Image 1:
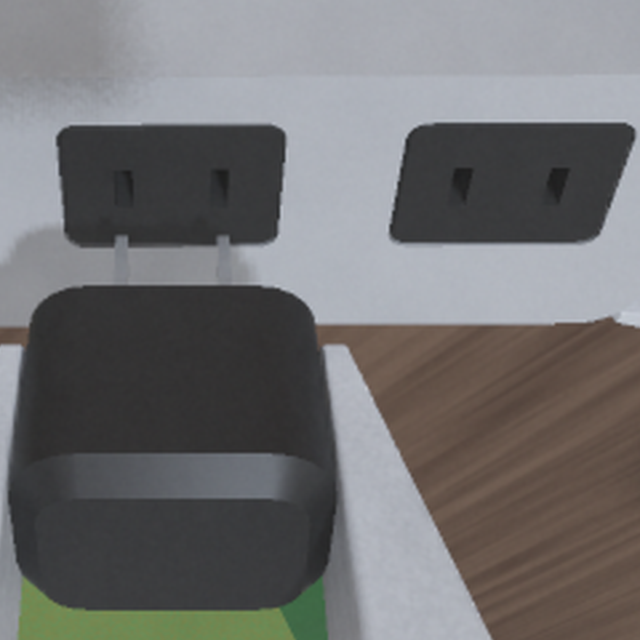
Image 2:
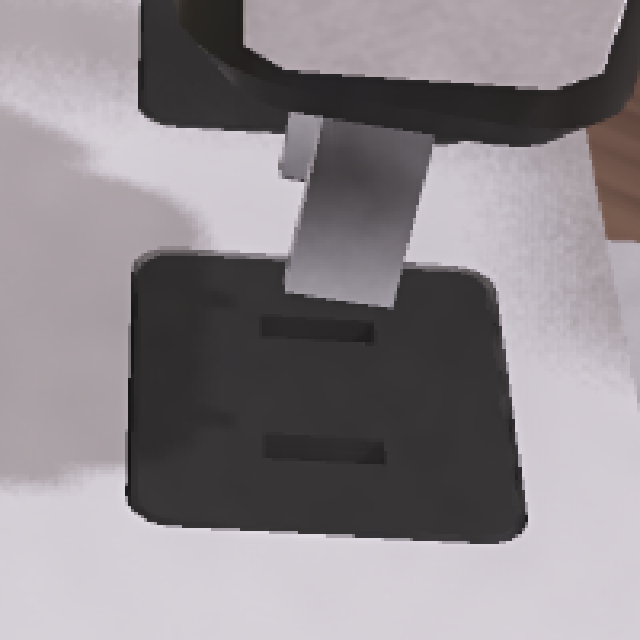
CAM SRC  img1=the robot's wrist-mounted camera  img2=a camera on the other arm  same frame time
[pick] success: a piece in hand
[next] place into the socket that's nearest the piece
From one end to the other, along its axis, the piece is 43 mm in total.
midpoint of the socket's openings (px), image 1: (171, 189)
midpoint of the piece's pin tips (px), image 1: (172, 252)
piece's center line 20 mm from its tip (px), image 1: (172, 375)
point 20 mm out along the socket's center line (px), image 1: (172, 309)
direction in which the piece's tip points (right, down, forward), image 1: [0.00, -0.61, 0.79]
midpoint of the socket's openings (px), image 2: (321, 387)
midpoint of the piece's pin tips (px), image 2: (332, 239)
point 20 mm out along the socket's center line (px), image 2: (354, 99)
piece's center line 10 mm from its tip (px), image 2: (367, 90)
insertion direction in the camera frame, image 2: [-0.10, 0.74, 0.66]
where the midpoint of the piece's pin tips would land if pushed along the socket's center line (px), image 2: (315, 388)
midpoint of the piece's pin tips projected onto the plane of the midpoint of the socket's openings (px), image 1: (172, 190)
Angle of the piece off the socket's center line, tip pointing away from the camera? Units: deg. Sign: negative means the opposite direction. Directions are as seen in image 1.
6
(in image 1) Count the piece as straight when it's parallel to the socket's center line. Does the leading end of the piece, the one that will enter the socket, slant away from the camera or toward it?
away
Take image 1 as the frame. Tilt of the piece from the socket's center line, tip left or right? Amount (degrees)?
0 degrees
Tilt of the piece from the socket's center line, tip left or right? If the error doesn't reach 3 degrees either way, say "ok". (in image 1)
ok
